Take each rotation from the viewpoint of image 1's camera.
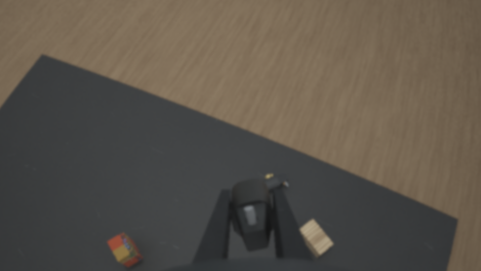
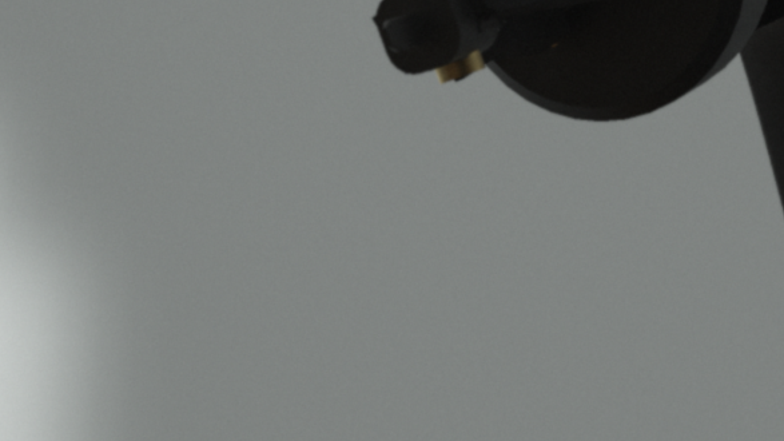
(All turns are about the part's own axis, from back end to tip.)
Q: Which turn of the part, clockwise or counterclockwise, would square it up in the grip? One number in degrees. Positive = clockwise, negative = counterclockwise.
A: 13
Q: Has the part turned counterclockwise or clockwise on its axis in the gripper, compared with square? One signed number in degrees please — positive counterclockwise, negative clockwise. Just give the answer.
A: 13
